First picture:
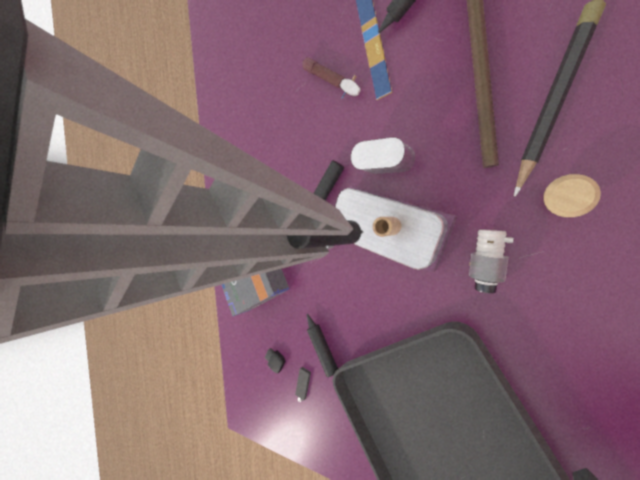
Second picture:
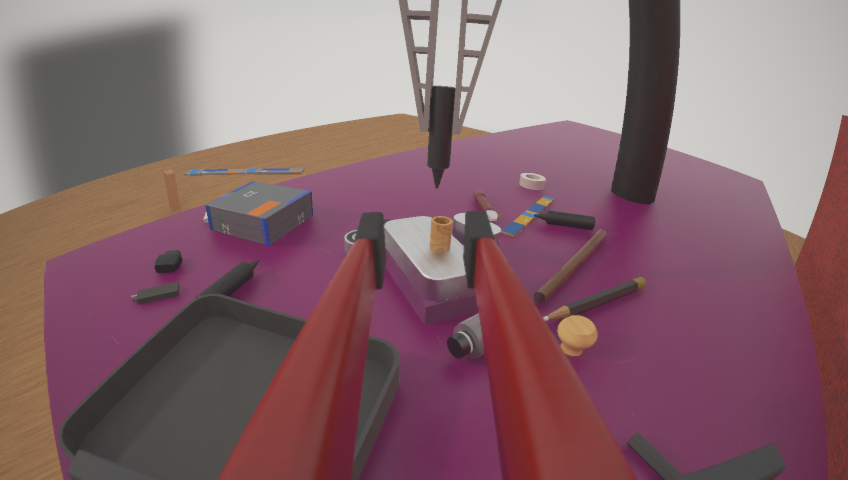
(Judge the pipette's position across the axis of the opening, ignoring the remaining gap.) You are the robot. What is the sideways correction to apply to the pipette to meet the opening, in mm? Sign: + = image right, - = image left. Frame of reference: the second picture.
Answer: +5.3 mm
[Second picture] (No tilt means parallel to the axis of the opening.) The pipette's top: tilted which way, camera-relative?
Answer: Away from the camera.
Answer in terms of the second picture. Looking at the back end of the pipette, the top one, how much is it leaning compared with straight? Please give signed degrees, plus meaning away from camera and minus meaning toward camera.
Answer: +2°
